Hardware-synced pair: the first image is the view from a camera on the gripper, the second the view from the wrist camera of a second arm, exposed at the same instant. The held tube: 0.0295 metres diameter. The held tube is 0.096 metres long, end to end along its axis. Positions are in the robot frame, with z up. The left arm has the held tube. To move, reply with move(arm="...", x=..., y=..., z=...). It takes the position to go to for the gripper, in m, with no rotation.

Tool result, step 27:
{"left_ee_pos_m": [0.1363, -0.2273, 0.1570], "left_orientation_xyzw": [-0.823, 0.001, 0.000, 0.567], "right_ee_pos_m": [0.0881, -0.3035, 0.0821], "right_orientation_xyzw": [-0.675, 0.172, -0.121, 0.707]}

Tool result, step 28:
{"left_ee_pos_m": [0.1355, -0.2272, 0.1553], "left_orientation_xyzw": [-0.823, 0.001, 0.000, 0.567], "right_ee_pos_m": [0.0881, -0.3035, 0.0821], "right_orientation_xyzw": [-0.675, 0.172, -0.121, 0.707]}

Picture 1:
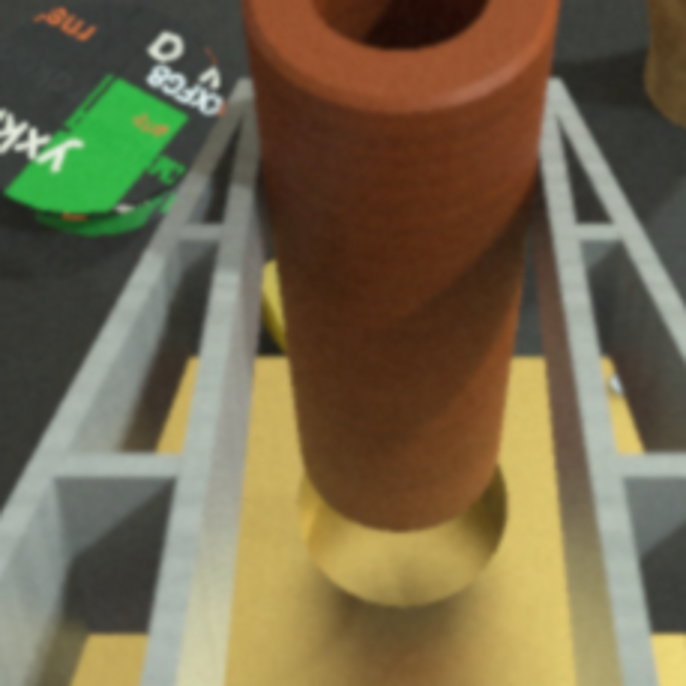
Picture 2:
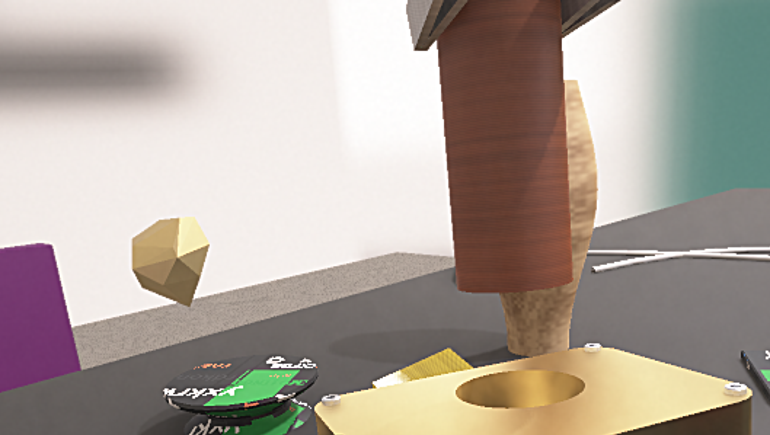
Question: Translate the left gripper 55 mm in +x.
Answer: move(arm="left", x=0.1905, y=-0.2272, z=0.1553)
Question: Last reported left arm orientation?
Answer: [-0.823, 0.001, 0.000, 0.567]
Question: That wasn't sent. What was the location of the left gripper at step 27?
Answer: [0.1363, -0.2273, 0.1570]
